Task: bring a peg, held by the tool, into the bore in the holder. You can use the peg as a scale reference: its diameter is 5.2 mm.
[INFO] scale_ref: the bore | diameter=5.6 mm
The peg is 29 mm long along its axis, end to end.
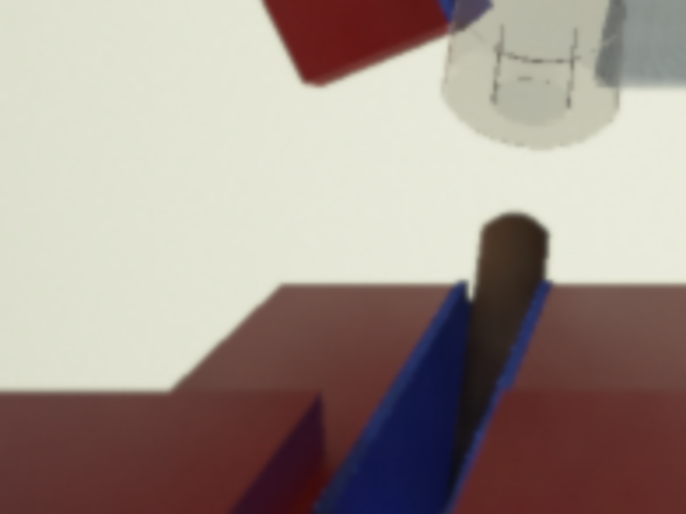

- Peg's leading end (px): [516, 222]
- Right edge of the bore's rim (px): [569, 106]
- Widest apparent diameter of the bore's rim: 78 px
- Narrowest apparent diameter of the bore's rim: 44 px
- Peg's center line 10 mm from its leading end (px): [503, 345]
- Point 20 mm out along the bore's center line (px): [503, 362]
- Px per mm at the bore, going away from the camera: 8.0
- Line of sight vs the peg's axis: 60°
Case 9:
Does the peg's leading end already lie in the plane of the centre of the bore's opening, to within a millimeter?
No
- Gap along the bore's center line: 5.0 mm
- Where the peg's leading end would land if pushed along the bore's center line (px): [522, 166]
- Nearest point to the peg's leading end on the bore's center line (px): [524, 161]
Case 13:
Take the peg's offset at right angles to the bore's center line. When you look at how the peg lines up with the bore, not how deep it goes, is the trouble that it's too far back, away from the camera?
Yes
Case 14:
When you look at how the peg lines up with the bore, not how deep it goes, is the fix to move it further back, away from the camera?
No
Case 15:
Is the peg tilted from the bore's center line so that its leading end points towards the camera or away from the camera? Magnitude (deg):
0°
